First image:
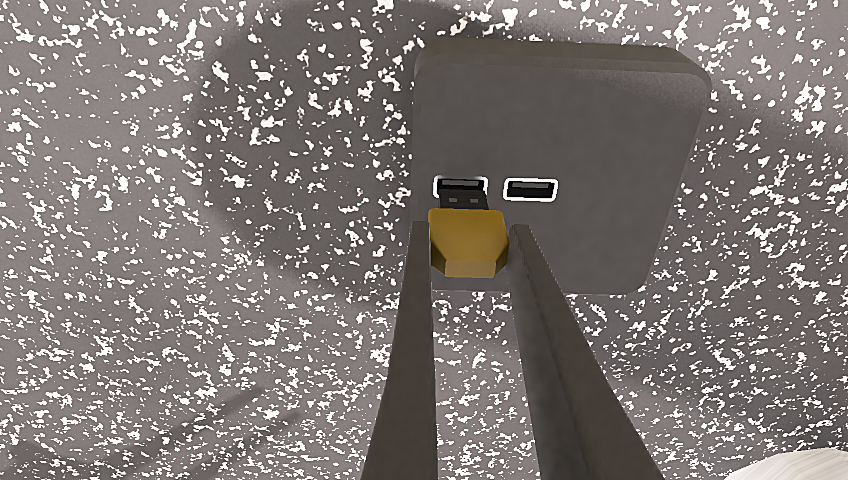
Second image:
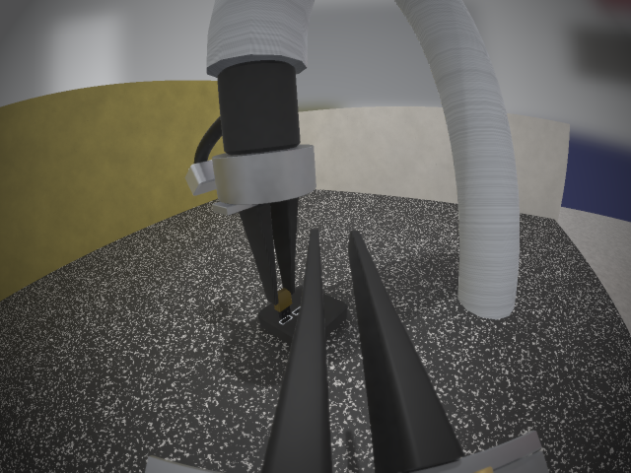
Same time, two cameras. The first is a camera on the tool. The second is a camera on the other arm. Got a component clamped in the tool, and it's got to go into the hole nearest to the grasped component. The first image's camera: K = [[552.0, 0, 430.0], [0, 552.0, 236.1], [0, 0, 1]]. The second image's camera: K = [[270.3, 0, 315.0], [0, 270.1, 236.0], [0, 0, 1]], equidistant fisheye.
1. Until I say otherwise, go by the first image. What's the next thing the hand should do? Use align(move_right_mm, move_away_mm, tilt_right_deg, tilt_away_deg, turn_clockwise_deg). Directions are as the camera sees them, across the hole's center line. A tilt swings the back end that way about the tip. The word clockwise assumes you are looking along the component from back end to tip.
align(0.0, 0.0, 0, 0, 0)
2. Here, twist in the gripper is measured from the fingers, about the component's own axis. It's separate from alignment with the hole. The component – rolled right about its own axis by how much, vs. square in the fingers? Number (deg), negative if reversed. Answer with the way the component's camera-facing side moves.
0
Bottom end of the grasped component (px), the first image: [461, 196]
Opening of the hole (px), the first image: [460, 187]
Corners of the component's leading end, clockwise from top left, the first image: [438, 188], [485, 190], [483, 205], [437, 203]
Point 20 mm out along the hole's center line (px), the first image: [465, 228]
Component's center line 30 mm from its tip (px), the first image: [469, 266]
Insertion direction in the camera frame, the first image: [-0.01, -0.56, 0.83]
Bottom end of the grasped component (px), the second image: [285, 316]
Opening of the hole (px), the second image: [285, 319]
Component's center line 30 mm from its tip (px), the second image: [281, 291]
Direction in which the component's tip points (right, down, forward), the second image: [0.06, 0.92, 0.39]
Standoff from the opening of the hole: 5.1 mm
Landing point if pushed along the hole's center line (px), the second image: [285, 319]
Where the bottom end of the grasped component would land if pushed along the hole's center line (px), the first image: [460, 187]
